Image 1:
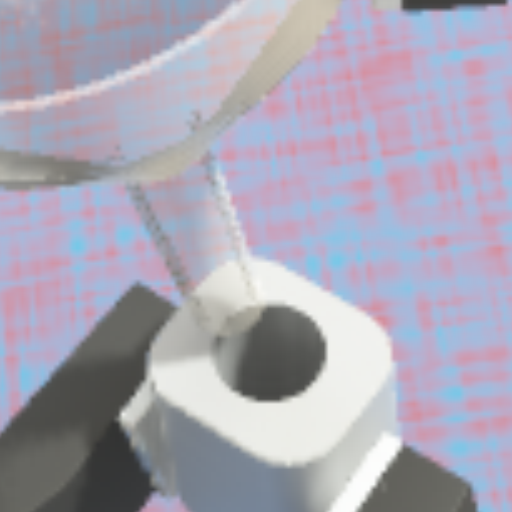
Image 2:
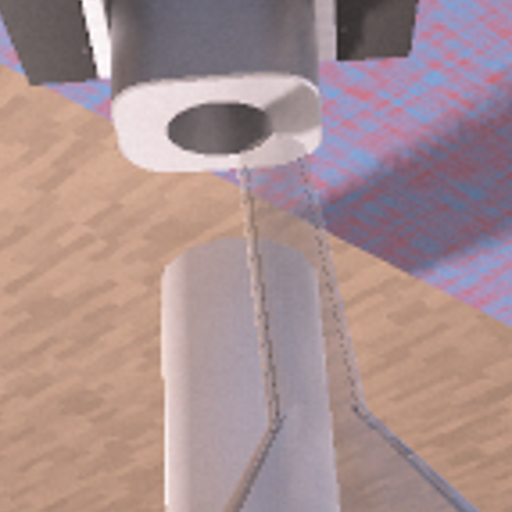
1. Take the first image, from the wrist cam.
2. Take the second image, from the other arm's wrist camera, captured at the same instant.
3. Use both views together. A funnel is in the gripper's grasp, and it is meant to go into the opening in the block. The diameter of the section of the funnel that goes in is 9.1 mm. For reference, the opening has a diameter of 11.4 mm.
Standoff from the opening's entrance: 3 mm
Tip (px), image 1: (227, 304)
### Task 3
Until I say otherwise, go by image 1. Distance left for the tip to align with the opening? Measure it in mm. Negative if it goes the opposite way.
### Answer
-3
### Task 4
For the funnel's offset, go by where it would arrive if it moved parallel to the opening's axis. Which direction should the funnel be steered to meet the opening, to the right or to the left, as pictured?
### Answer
It should be steered to the right.
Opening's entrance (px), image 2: (220, 129)
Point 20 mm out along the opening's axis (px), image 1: (250, 241)
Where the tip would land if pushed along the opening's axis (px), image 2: (270, 128)
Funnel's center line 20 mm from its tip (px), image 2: (302, 329)
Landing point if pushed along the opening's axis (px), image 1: (231, 321)
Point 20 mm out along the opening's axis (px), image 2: (229, 306)
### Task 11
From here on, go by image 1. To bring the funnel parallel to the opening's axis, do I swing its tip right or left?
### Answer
Left
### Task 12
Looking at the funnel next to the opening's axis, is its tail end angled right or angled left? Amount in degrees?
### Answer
7° left
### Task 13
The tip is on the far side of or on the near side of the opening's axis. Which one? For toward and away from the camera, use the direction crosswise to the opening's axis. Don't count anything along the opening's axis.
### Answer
Far side
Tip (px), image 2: (272, 157)
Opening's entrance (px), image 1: (269, 351)
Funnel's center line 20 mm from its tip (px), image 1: (180, 196)
